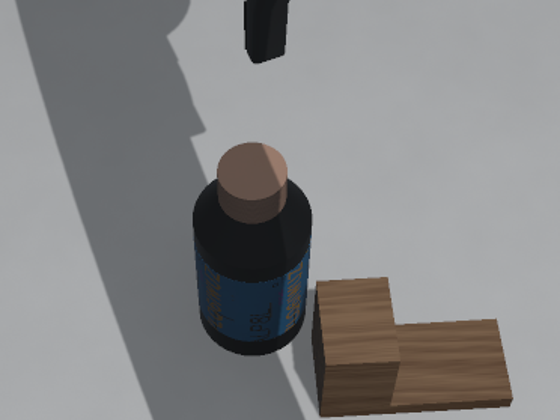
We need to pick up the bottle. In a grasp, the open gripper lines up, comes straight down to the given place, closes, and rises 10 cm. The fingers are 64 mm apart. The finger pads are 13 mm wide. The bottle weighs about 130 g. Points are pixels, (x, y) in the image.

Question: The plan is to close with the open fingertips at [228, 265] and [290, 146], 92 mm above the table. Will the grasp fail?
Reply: No.
